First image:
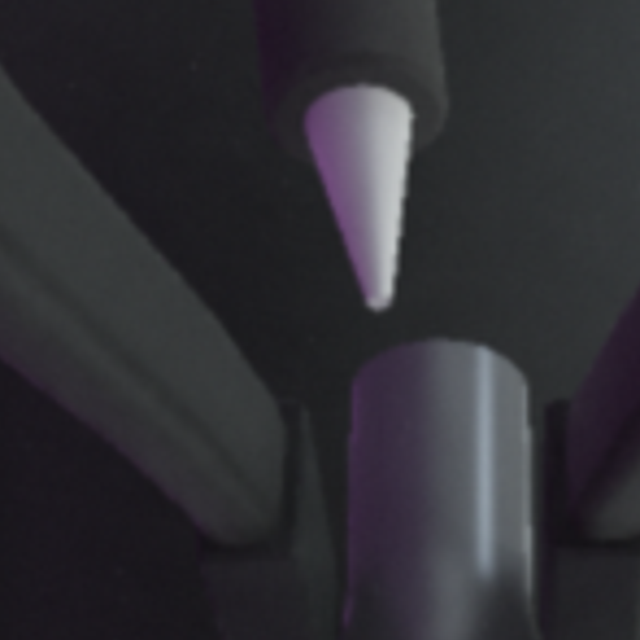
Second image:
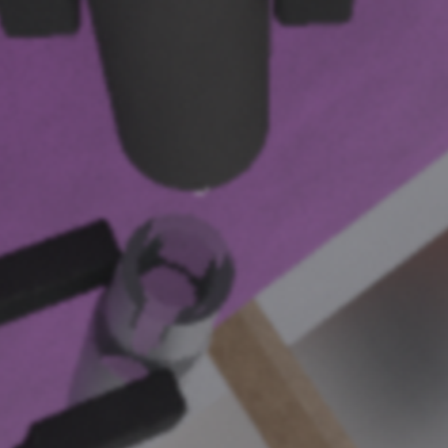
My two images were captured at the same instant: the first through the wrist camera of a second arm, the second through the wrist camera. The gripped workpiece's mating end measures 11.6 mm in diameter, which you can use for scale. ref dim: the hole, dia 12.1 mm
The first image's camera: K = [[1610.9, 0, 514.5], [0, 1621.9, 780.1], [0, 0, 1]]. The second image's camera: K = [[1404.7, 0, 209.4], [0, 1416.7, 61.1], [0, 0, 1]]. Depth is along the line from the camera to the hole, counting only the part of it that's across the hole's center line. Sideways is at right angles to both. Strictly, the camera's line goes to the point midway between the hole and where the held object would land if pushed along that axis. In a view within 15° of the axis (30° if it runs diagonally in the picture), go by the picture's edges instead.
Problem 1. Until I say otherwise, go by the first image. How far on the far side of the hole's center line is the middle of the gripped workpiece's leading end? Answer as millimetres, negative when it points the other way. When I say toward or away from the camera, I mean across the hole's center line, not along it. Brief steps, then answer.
The first image: leading end at (378, 302), hole at (440, 395)
The second image: leading end at (200, 185), hole at (178, 268)
Let g be the gap along the axis, d the offset away from the first image's camera, and s the offset to the right in the first image
s ≈ -6.4 mm
In the first image it looks 9.5 mm out along the axis: 0.81 g - 0.59 d - 0.01 s = 9.5
In the second image it looks 12.0 mm out along the axis: 0.31 g + 0.75 d - 0.59 s = 12.0
Solving: g = 15.1 mm, d = 4.7 mm
Final answer: 4.7

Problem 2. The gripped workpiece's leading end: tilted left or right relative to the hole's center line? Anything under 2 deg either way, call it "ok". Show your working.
Leading end at (378, 302)
30 mm back along its center line: (350, 57)
If it were straight, that would be at (383, 86)
The difference has a component of 32.3 px left
At about 8.95 px/mm, that's 32.3 / 8.95 = 3.6 mm
Its tail end leans asin(3.6 / 30) = 7° that way, so its leading end points right
Final answer: right

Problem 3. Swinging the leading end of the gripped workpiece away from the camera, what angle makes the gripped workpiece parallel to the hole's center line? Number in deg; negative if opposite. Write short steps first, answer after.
Leading end at (378, 302)
30 mm back along its center line: (350, 57)
If it were straight, that would be at (383, 86)
The difference has a component of 31.8 px toward the camera
At about 7.04 px/mm, that's 31.8 / 7.04 = 4.5 mm
Its tail end leans asin(4.5 / 30) = 9° that way, so its leading end points away from the camera
Final answer: -9

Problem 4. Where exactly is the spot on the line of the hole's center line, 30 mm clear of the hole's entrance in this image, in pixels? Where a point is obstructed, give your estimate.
(440, 162)

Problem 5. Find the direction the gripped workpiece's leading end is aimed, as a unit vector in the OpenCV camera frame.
[0.13, 0.97, -0.23]

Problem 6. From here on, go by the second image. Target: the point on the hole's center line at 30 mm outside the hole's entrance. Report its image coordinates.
(208, 203)

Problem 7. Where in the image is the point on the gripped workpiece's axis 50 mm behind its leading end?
(181, 18)

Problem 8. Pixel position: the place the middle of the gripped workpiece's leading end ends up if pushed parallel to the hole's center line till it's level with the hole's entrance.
(185, 219)

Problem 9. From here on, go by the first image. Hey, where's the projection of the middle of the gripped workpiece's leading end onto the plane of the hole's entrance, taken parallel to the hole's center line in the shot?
(376, 421)
